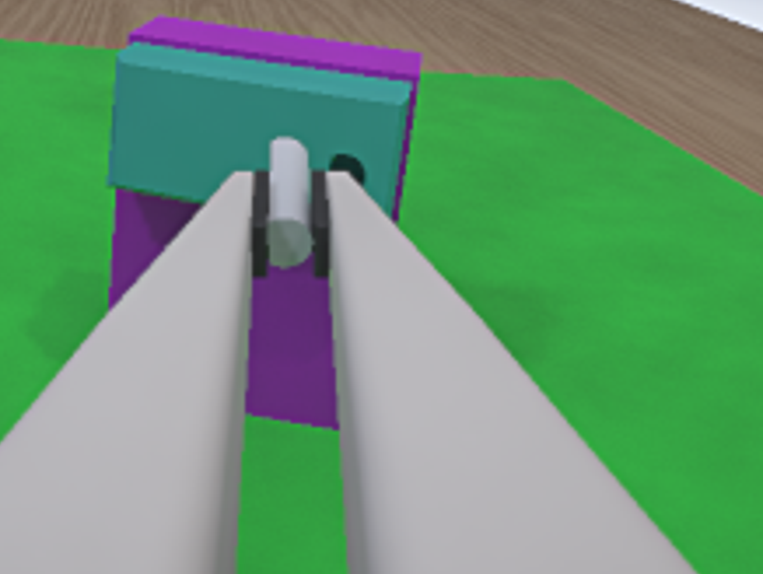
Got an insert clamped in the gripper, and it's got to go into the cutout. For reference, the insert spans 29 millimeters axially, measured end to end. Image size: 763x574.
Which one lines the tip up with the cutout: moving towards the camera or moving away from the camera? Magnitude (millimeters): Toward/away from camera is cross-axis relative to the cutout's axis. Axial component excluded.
5.3 mm away
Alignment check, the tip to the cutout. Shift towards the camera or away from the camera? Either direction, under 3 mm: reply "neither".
Away
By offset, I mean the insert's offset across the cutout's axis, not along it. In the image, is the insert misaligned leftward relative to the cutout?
Yes
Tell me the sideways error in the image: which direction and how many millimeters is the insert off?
Left, 10.0 mm
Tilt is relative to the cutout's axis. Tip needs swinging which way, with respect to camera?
Away from the camera.
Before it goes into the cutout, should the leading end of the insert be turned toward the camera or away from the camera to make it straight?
away
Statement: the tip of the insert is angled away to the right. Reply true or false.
false
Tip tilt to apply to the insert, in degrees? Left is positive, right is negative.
-10°
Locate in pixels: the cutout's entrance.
(342,176)
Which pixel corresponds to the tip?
(285,159)
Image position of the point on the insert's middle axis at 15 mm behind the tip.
(284,199)
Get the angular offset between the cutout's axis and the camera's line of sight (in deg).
19
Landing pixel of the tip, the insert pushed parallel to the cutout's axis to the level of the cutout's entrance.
(300,129)
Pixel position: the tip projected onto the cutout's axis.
(332,210)
